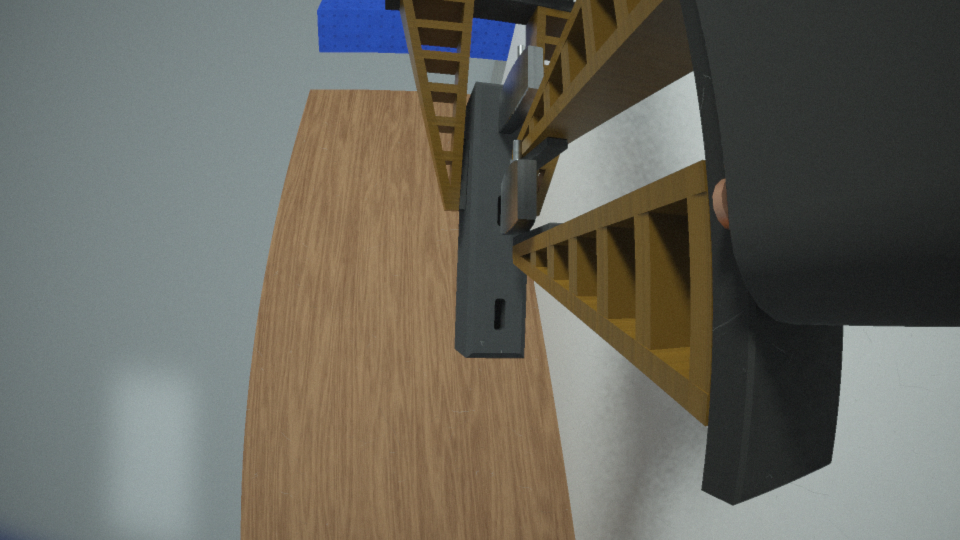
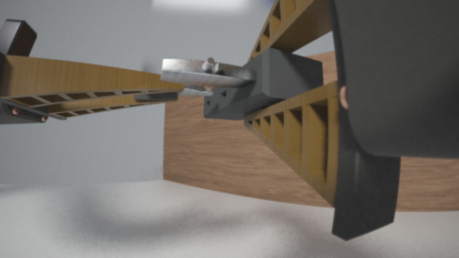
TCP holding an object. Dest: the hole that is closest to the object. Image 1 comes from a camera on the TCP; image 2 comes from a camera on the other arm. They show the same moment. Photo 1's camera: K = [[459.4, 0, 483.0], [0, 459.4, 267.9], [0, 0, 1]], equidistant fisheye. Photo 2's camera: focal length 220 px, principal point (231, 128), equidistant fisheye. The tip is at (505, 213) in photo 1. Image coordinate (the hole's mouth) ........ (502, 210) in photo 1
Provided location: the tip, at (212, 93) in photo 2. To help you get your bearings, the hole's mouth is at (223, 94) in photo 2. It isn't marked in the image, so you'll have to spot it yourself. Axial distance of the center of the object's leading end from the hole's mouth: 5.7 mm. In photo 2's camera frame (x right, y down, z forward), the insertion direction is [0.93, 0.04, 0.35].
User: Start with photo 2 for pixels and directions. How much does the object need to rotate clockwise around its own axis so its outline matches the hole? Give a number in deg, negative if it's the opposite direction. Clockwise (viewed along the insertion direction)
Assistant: +1.6
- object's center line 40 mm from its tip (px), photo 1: (525, 190)

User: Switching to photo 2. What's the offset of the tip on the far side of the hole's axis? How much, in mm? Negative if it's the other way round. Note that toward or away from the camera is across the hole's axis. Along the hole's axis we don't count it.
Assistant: +1.9

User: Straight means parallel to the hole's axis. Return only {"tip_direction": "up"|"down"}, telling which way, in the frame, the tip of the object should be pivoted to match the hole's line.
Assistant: {"tip_direction": "up"}
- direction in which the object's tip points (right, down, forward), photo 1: [-0.07, 0.01, 1.00]

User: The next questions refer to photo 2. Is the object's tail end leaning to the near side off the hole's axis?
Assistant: no

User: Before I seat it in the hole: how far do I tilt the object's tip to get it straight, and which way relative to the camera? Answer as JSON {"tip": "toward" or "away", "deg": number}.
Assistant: {"tip": "away", "deg": 5.1}
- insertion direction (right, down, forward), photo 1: [-0.19, 0.07, 0.98]
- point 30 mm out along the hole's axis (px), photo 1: (529, 189)
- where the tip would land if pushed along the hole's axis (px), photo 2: (222, 94)
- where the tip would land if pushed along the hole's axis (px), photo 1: (501, 216)
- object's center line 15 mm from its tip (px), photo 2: (186, 88)
